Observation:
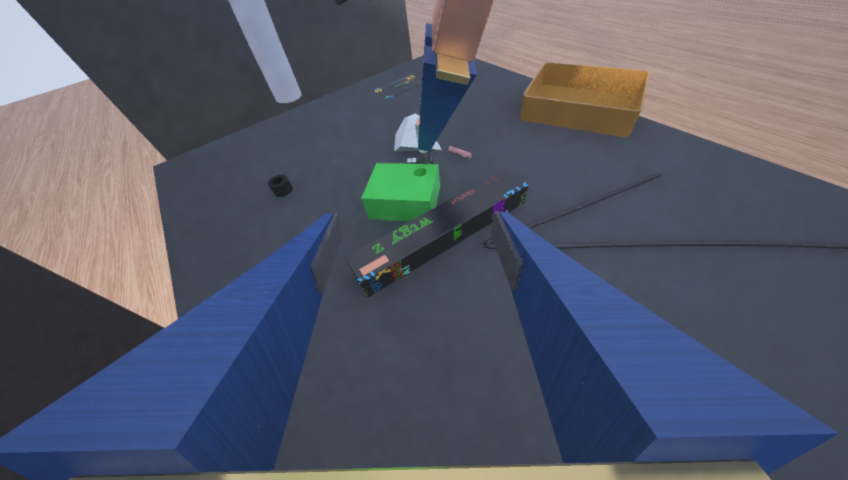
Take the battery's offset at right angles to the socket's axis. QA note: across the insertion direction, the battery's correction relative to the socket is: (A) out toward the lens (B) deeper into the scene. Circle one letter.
A
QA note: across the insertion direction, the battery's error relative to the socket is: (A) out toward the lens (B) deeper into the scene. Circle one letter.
B
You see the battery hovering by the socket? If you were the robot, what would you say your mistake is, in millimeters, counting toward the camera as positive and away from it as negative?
-11.7 mm
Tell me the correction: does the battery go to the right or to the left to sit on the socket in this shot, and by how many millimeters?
To the left, 8.2 millimeters
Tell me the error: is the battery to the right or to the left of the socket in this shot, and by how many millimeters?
To the right, 8.2 millimeters
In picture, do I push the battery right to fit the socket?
No
